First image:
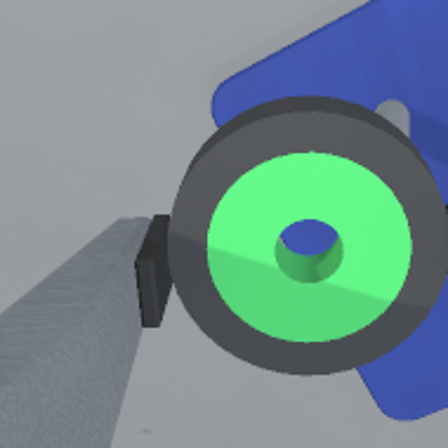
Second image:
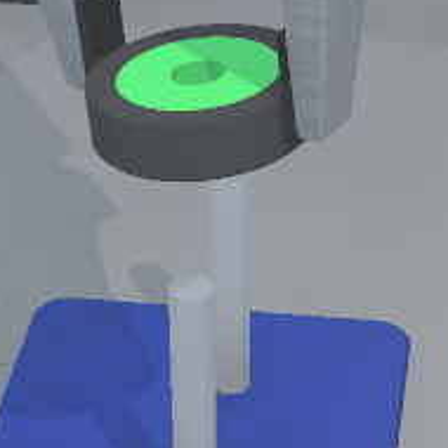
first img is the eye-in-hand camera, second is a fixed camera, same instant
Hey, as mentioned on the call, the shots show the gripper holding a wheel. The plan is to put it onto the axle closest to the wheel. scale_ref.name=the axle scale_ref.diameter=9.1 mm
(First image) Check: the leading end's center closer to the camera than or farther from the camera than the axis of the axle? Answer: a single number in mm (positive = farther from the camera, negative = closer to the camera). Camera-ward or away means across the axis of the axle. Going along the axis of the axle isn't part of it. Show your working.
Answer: The first image: leading end at [308, 225], axle at [385, 196]
The second image: leading end at [204, 129], axle at [191, 287]
Let g be the gap along the axis, d the offset away from the first image's camera, and s the offset to the right in the first image
s ≈ -12.1 mm
In the first image it looks 5.0 mm out along the axis: 0.31 g + 0.94 d + 0.1 s = 5.0
In the second image it looks 27.0 mm out along the axis: 0.82 g + 0.39 d + 0.41 s = 27.0
Solving: g = 42.5 mm, d = -7.4 mm
Final answer: -7.4

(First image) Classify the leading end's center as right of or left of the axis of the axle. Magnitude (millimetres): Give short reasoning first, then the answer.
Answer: Leading end at [308, 225], axle at [385, 196]
Gap along the axis ≈ 42.6 mm
Pushed straight on, it lands at [330, 149]
Its miss has a component of 62.9 px left
Scale that way ≈ 5.2 px/mm
Offset = 62.9 / 5.2 = 12.1 mm
Final answer: 12.1 mm left

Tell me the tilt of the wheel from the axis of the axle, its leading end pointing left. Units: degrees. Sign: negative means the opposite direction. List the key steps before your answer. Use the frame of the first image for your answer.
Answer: Leading end at [308, 225]
10 mm back along its center line: [309, 250]
If it were straight, that would be at [301, 250]
The difference has a component of 7.9 px right
At about 7.15 px/mm, that's 7.9 / 7.15 = 1.1 mm
Its back end leans asin(1.1 / 10) = 6° that way, so its leading end points left
Final answer: 6
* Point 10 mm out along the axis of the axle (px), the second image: [190, 244]
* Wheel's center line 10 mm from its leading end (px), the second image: [198, 74]
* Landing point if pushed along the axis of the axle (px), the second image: [207, 329]
